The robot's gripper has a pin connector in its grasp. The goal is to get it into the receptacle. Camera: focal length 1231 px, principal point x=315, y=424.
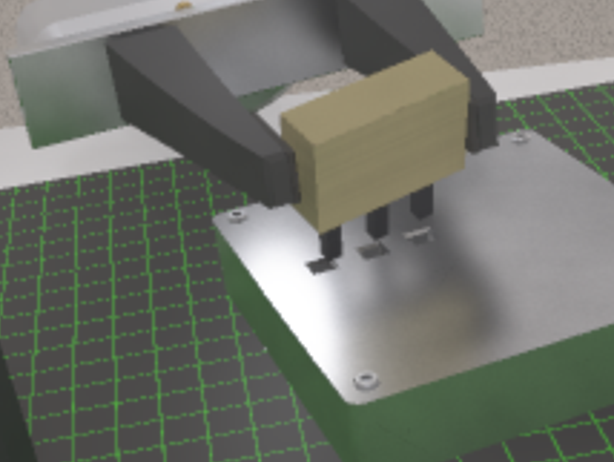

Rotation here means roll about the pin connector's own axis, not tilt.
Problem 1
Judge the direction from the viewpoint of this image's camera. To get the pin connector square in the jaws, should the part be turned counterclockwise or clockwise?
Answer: clockwise

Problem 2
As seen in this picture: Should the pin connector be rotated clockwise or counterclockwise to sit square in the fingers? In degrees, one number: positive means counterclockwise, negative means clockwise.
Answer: -10
